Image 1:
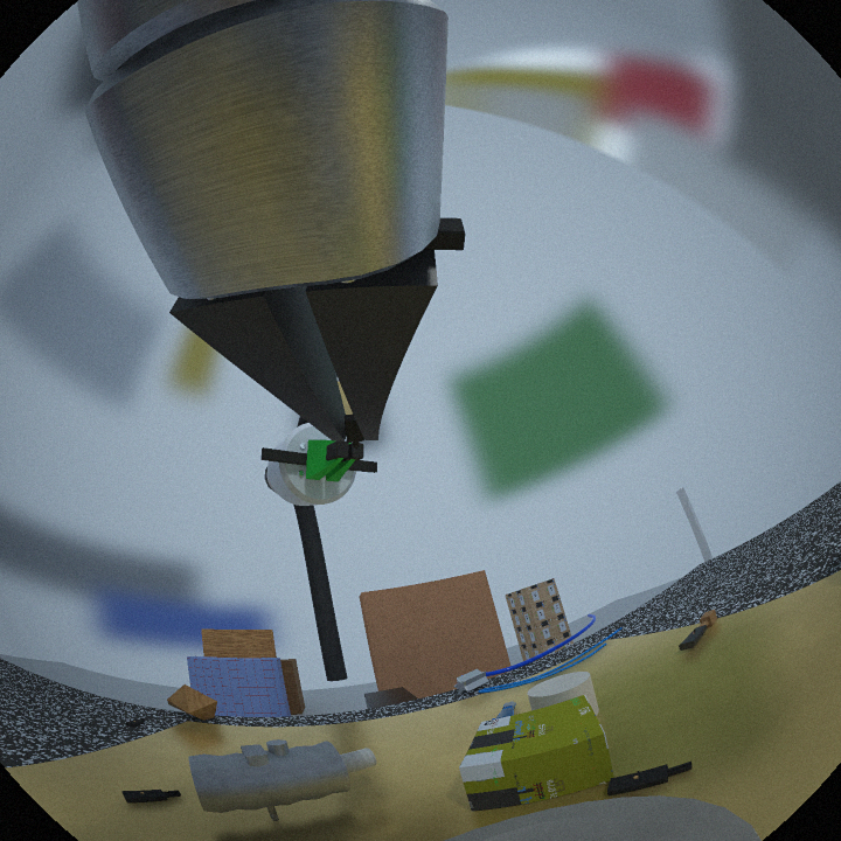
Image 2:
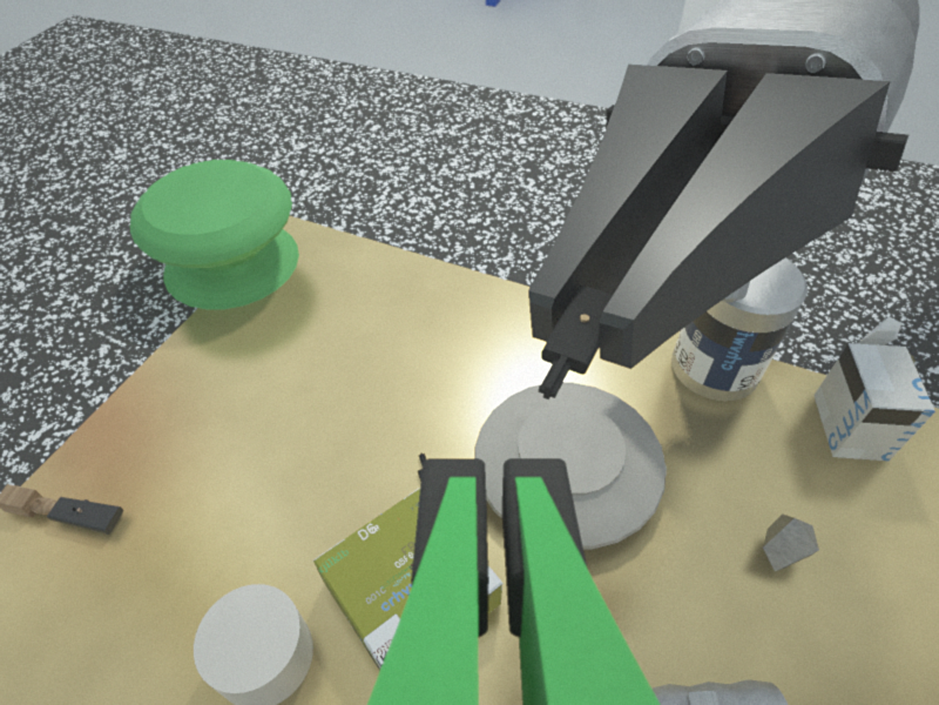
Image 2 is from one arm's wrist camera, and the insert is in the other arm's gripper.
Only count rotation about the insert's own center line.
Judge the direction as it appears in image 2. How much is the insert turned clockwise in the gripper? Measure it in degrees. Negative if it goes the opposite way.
10
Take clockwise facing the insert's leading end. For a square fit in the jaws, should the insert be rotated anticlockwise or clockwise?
Anticlockwise
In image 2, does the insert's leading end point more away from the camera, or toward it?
Toward
